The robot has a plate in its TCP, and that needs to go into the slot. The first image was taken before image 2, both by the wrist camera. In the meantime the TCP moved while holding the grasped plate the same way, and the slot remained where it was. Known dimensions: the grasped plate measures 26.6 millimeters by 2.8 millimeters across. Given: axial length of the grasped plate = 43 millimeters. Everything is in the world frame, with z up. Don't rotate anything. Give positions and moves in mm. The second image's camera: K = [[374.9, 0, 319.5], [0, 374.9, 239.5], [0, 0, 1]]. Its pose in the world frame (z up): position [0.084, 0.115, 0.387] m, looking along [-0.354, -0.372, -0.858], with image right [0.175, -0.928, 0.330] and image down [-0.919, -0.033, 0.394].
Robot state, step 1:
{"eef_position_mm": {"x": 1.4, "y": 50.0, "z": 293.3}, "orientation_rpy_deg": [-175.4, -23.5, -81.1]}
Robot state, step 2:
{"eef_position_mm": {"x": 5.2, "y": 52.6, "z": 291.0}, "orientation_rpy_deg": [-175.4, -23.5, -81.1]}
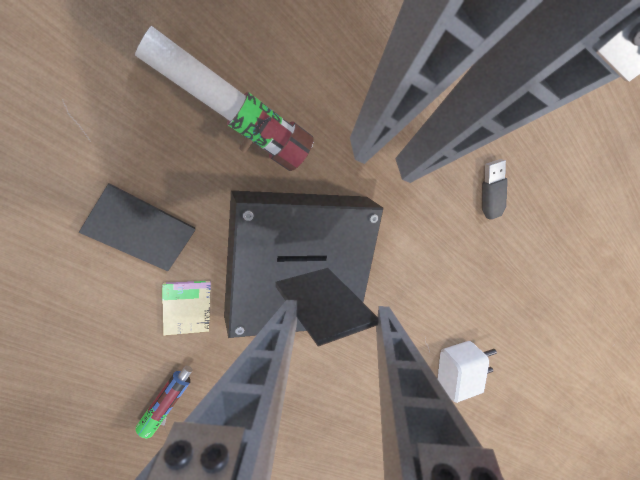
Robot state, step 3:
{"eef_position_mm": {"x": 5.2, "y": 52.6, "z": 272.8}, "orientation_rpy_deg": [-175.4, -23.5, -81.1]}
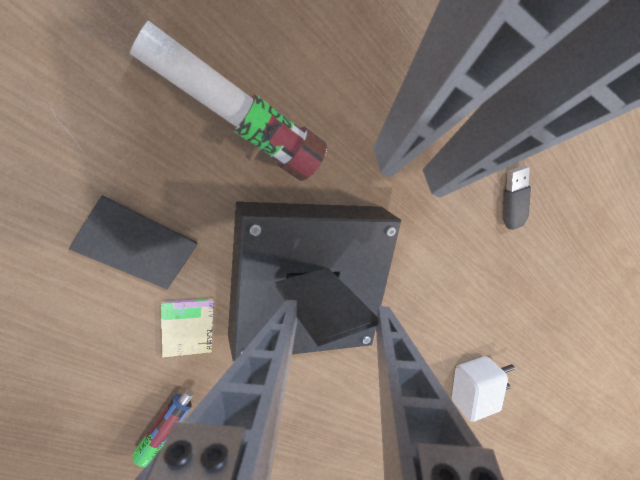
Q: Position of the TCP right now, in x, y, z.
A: {"x": 5.2, "y": 52.6, "z": 272.8}
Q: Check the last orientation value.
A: [-175.4, -23.5, -81.1]
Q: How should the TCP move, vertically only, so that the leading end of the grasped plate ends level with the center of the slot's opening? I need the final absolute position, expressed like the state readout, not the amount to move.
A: {"x": 5.2, "y": 52.6, "z": 270.9}
